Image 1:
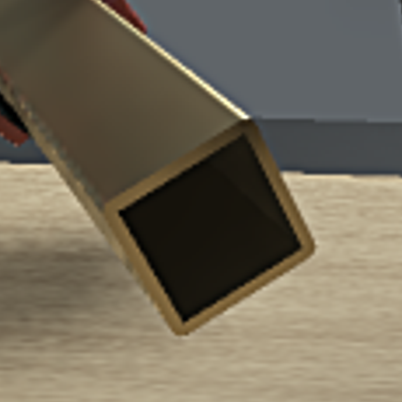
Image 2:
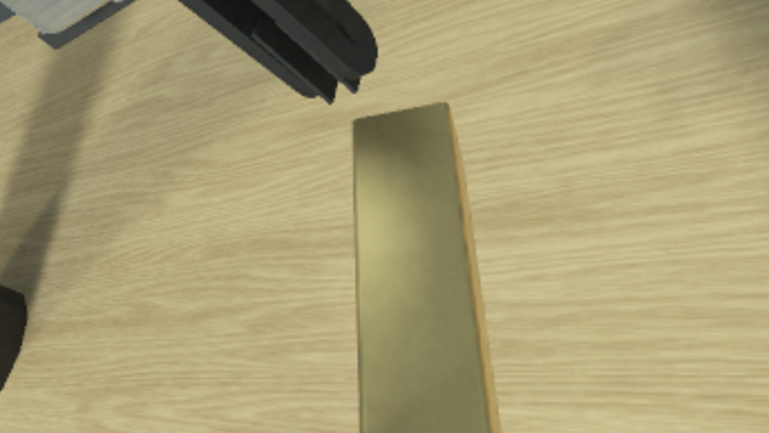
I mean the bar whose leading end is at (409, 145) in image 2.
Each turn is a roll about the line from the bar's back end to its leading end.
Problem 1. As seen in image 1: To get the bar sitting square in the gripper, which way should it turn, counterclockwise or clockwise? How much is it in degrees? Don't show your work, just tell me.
counterclockwise, 12°
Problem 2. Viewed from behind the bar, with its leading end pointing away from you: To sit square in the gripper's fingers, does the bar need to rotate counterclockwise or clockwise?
clockwise
